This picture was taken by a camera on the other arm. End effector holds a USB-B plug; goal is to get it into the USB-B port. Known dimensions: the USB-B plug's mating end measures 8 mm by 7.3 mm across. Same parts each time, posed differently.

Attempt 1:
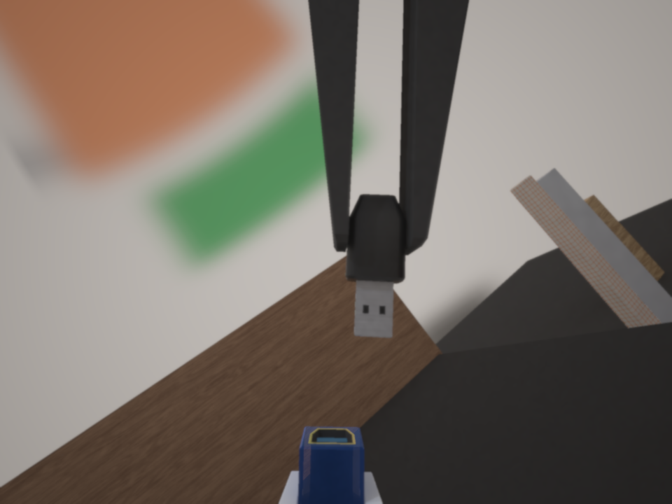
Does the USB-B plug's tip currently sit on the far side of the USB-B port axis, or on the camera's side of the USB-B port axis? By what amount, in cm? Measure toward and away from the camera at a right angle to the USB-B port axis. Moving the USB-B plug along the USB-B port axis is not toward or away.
camera's side, 0.01 cm
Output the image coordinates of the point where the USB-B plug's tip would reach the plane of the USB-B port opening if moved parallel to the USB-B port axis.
x=372, y=437

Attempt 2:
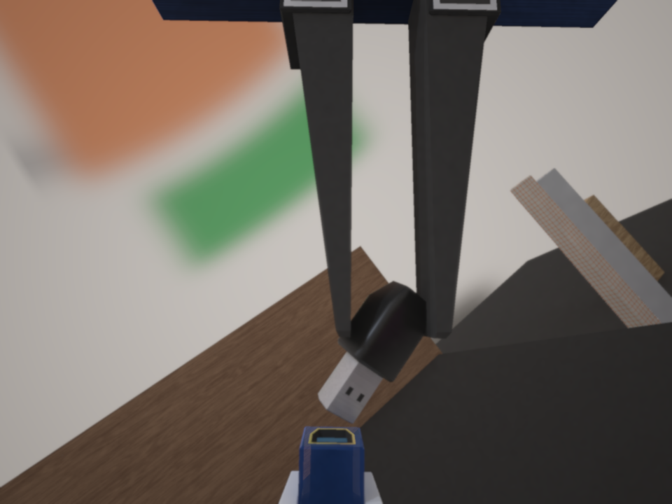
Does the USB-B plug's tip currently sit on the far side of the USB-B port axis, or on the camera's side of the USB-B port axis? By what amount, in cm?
far side, 0.18 cm
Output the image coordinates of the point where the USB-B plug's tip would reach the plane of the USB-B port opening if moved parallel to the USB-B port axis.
x=332, y=432

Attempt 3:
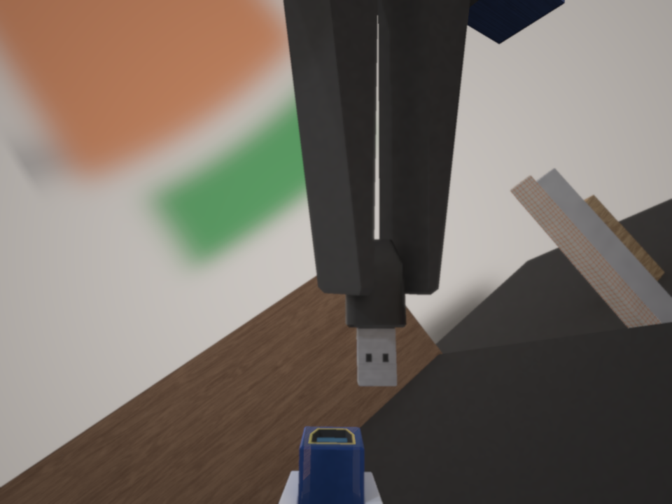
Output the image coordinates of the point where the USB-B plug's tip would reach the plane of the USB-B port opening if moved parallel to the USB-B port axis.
x=375, y=436
